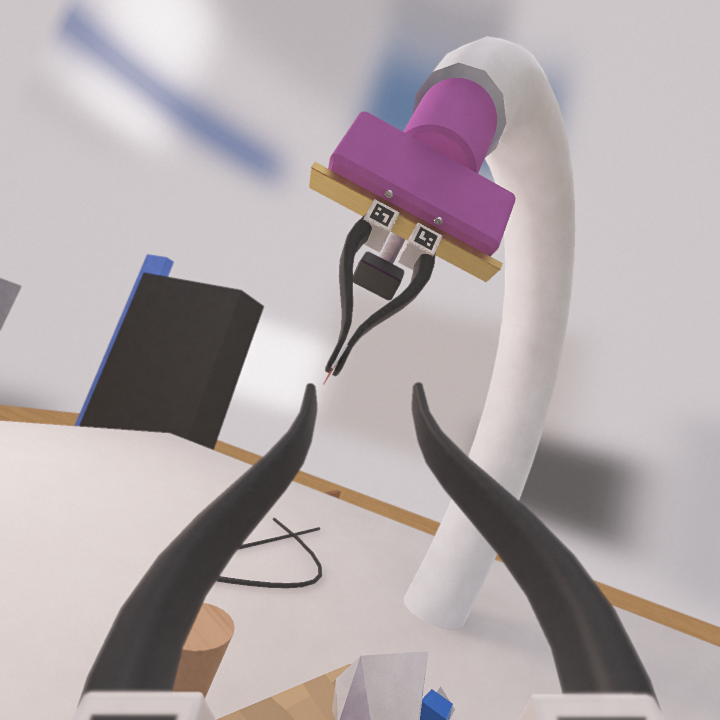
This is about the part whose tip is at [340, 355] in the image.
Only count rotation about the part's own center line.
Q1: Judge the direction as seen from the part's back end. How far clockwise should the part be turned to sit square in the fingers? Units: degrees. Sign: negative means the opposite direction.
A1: 5

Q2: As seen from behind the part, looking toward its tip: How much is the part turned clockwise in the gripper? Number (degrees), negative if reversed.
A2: -5
